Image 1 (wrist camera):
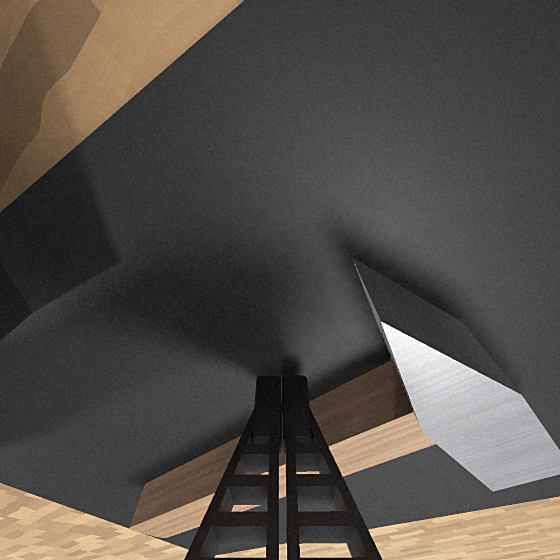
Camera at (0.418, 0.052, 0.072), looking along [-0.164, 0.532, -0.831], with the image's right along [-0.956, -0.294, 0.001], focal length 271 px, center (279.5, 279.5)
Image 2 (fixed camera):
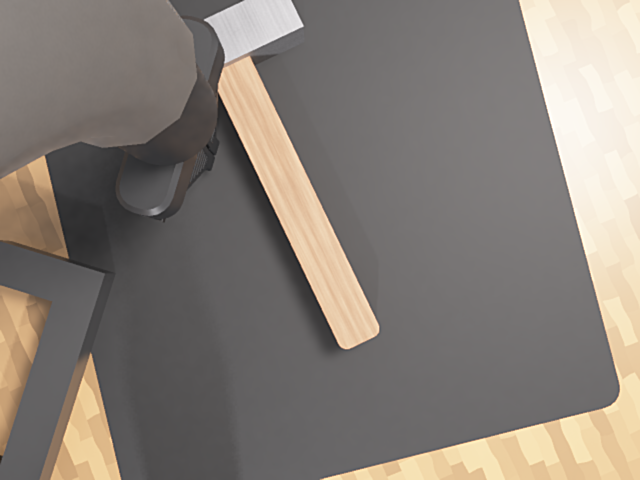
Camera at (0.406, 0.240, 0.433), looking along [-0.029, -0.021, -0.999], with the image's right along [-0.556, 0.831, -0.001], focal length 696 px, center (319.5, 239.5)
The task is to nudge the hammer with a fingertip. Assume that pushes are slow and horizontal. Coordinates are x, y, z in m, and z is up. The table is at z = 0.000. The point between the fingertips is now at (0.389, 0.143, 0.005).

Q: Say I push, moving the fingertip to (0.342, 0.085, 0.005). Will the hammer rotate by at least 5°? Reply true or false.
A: true

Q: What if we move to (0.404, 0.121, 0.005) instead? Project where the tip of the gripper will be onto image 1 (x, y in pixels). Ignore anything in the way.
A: (258, 338)
